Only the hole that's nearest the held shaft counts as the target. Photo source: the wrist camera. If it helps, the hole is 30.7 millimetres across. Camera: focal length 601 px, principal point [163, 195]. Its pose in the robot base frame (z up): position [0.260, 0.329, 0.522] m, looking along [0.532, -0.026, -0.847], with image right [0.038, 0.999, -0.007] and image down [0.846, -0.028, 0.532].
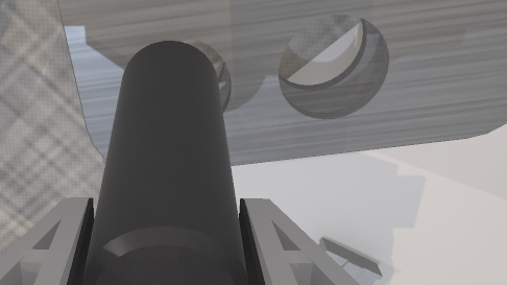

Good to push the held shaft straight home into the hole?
No. Shift the held shaft 2 mm right and 2 mm farther from the camera. Then guide it straight in.
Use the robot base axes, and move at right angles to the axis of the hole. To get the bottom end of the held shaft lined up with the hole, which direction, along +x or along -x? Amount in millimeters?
2 mm +x
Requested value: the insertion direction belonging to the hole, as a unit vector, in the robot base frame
[0.00, 0.00, -1.00]
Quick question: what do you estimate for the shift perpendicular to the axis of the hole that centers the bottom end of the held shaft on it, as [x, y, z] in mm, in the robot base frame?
[1.7, 2.2, 0.0]
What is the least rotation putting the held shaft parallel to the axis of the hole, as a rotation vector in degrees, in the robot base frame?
[-1, -1, 0]
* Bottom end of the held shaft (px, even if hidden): [169, 85]
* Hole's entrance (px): [177, 89]
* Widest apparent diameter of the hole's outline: 107 px
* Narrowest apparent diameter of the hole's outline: 100 px
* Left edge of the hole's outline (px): [124, 90]
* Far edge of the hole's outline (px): [178, 137]
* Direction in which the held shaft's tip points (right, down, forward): [0.02, -0.55, 0.84]
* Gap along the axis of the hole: 1 mm
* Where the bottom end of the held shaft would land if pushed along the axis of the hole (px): [169, 83]
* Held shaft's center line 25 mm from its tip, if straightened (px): [170, 123]
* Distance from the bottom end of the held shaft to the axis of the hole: 3 mm
